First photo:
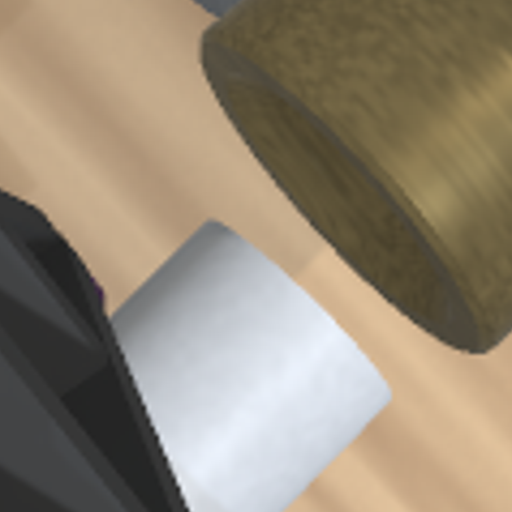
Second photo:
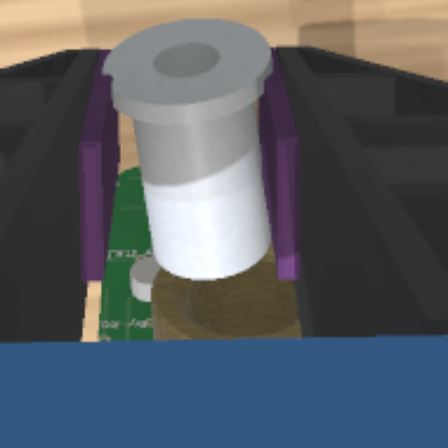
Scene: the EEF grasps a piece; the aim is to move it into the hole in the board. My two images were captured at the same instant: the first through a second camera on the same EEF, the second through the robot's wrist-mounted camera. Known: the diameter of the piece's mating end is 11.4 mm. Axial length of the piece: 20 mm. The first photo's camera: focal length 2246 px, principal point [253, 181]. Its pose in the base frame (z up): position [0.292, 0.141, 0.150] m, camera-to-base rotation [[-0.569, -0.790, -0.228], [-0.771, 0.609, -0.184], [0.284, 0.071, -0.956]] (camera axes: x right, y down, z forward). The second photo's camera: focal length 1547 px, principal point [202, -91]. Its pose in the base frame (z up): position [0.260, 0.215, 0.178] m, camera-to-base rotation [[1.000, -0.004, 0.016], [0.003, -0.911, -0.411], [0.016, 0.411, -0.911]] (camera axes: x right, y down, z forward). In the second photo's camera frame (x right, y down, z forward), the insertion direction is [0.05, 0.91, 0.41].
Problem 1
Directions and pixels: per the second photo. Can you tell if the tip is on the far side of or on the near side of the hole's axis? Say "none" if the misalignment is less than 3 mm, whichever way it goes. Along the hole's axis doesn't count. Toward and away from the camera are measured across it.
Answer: none
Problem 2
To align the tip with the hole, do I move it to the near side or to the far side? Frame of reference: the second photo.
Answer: Near side
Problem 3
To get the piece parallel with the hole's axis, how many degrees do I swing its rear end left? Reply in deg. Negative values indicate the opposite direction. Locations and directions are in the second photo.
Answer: -4
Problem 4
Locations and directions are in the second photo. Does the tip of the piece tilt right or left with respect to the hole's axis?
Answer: Right
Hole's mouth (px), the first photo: [336, 199]
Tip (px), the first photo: [298, 309]
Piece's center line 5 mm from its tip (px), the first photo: [218, 390]
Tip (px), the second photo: [212, 241]
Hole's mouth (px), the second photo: [246, 286]
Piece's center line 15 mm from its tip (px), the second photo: [193, 108]
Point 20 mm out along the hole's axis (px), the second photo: [238, 107]
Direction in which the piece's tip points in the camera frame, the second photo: [0.12, 0.90, 0.41]
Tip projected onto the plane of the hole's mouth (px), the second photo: [214, 276]
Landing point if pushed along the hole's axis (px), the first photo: [366, 249]
